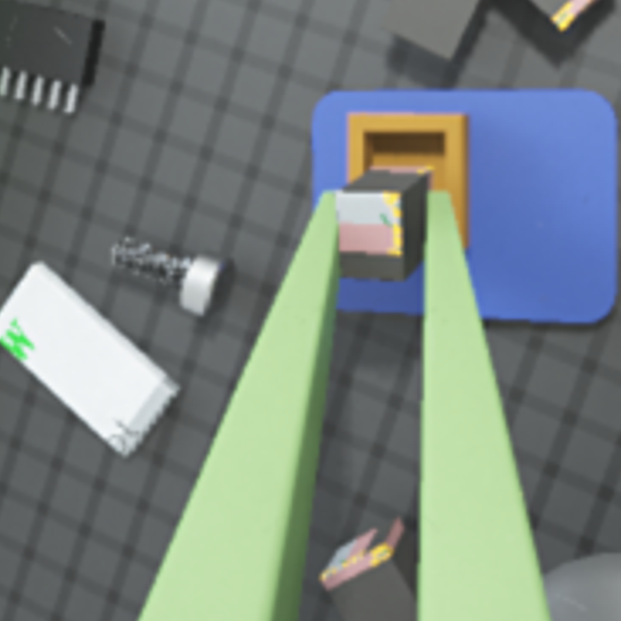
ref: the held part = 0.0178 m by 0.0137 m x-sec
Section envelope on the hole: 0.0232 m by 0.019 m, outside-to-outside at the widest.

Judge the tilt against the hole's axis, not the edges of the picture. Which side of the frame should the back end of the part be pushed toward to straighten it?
Right

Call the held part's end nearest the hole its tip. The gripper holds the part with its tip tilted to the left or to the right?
The tip is tilted to the right.

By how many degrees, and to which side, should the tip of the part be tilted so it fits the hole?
5° to the left

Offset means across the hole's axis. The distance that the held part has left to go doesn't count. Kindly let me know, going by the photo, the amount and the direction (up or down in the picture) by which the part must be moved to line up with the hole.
Up, 5.2 mm

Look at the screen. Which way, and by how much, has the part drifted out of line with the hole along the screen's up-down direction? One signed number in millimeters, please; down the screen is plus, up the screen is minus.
+5.2 mm

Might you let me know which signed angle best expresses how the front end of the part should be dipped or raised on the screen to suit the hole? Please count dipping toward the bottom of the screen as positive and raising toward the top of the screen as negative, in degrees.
+8°

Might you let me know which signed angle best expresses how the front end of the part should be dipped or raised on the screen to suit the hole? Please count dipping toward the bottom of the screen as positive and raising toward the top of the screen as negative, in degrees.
+8°

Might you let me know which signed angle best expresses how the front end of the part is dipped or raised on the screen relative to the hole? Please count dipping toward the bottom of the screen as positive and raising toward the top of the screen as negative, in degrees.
-8°
